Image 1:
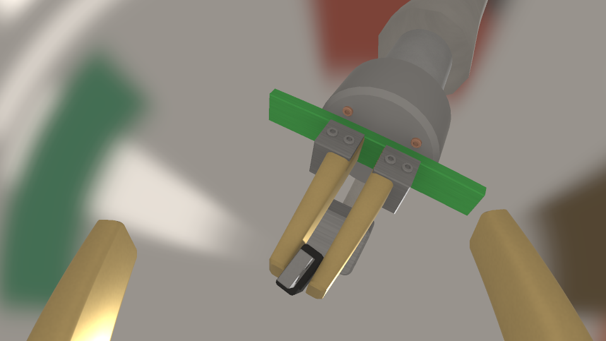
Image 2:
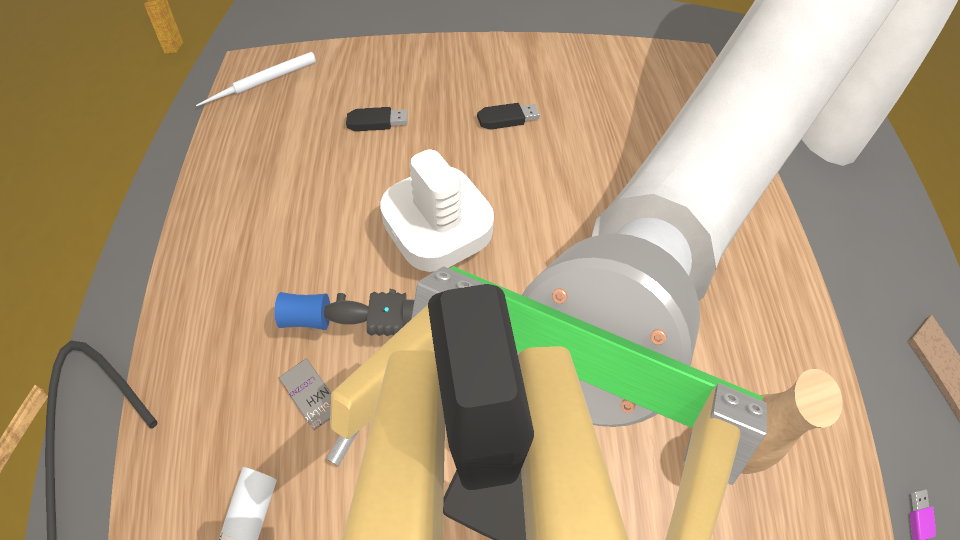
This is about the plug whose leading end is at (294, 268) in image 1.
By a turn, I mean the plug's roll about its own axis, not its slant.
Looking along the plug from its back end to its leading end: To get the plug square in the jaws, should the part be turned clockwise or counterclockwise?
clockwise

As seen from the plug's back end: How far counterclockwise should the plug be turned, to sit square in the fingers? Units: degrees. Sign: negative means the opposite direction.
-8

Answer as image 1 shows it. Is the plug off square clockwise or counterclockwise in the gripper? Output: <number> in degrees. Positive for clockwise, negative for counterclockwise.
8

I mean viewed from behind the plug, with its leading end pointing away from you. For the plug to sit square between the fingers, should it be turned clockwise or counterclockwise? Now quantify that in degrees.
8° clockwise
